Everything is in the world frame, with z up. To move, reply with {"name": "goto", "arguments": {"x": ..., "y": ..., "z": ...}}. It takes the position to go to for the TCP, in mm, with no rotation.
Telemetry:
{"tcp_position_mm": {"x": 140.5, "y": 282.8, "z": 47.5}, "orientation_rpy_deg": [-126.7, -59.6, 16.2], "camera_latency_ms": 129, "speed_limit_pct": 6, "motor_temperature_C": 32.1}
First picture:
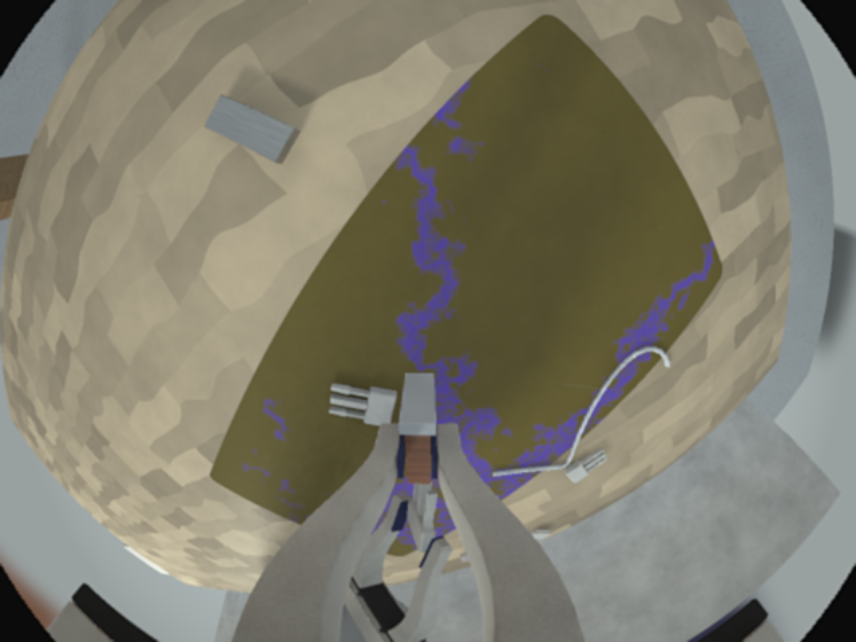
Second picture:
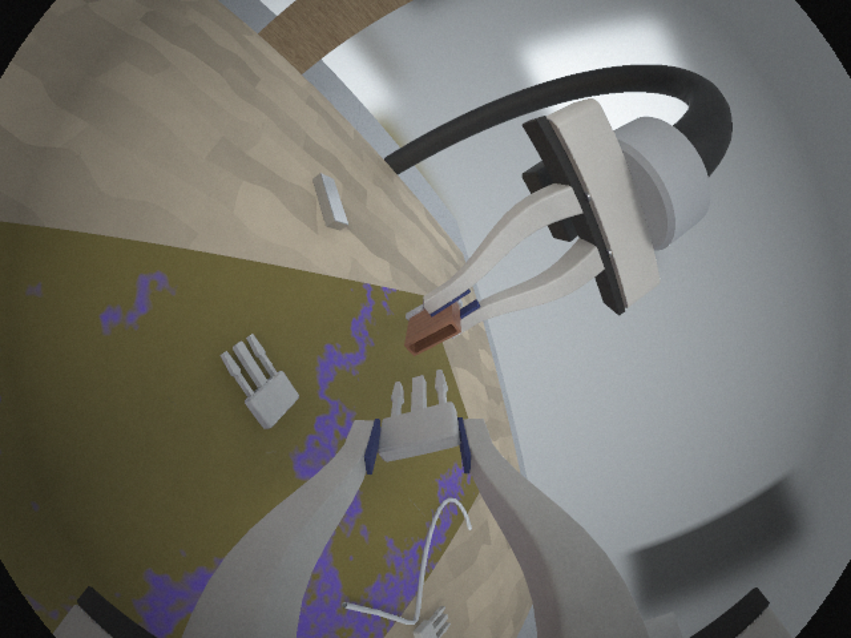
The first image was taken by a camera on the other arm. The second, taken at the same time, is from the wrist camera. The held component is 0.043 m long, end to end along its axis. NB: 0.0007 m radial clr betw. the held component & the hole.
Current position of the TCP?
{"x": 140.5, "y": 282.8, "z": 47.5}
